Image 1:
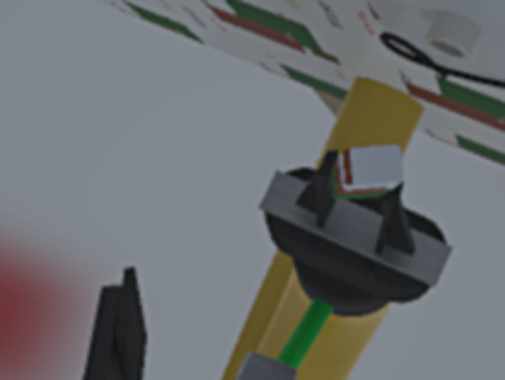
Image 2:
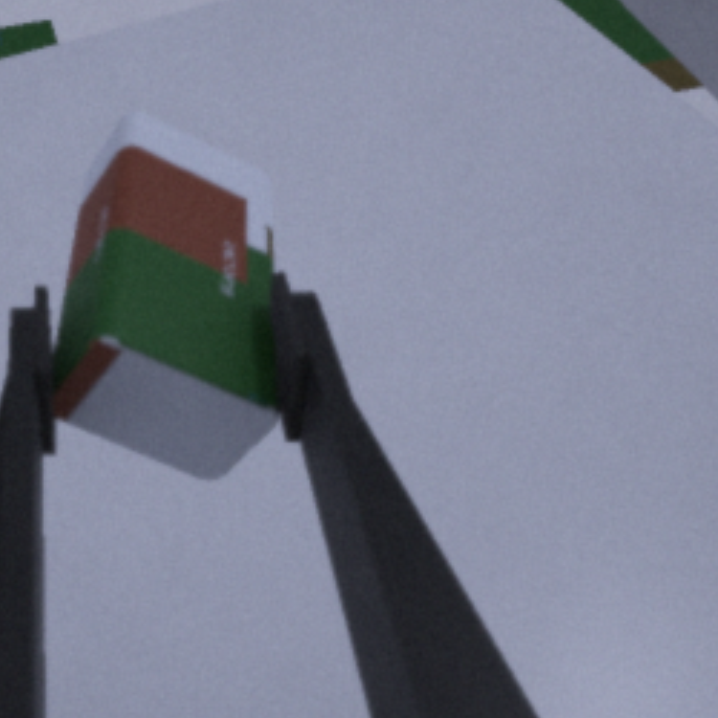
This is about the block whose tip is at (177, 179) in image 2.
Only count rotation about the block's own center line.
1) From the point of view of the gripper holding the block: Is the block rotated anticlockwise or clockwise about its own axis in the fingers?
Clockwise
